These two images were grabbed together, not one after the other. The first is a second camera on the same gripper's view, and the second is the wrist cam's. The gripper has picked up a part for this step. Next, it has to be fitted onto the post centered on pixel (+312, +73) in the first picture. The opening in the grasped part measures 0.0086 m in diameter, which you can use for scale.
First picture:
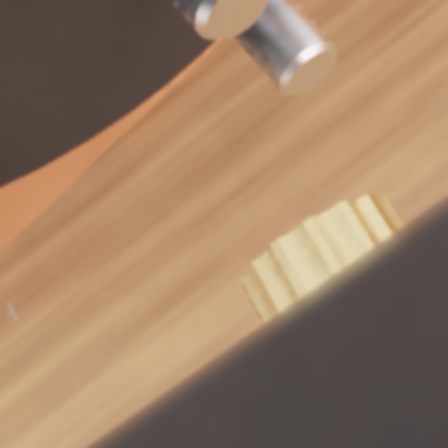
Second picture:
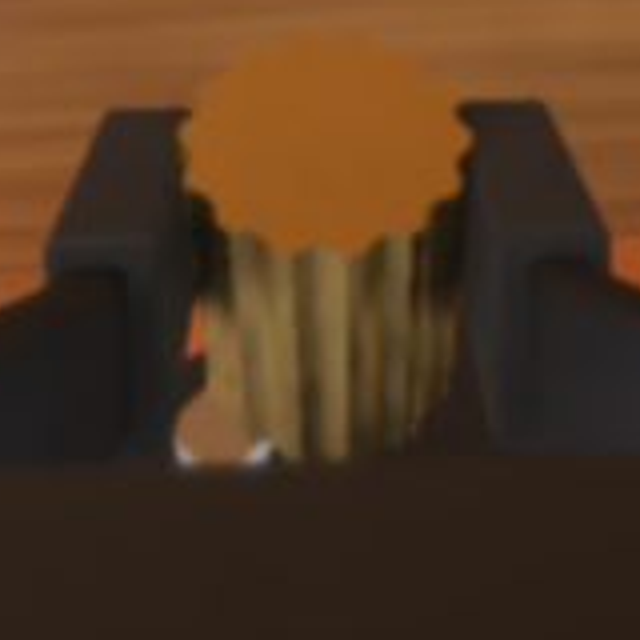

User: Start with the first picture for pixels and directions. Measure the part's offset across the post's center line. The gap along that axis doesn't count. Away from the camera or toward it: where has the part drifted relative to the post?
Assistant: Toward it

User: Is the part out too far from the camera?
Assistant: No

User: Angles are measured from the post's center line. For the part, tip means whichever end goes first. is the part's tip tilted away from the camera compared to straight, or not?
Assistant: no

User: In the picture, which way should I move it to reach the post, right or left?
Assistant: right

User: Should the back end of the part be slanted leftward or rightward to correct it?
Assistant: It should be slanted rightward.
